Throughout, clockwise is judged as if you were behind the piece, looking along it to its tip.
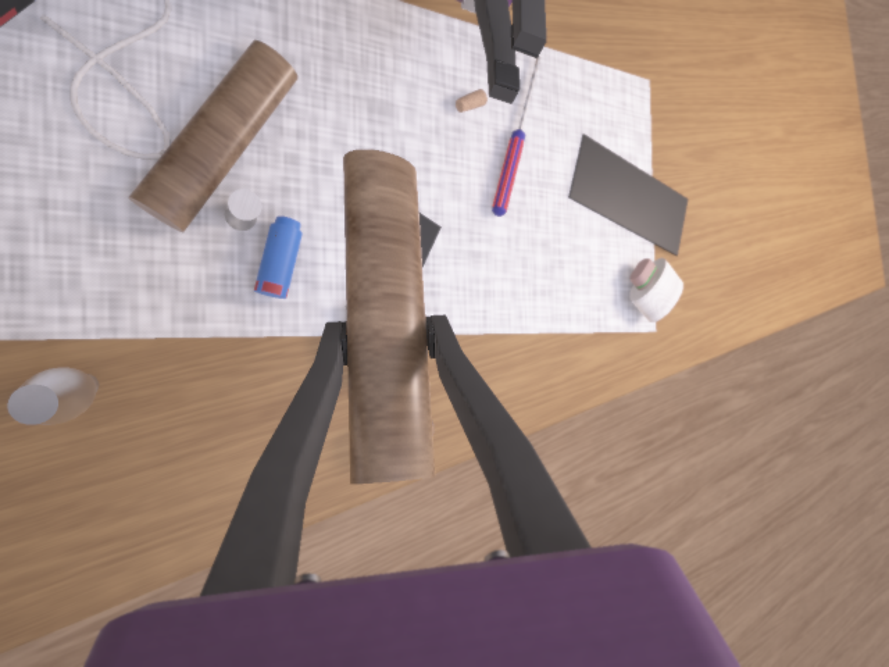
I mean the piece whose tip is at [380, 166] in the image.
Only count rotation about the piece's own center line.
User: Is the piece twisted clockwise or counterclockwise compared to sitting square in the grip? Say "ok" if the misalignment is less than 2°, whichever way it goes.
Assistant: clockwise

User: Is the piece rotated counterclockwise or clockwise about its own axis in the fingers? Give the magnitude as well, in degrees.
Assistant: clockwise, 30°

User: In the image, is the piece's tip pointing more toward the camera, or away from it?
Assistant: away
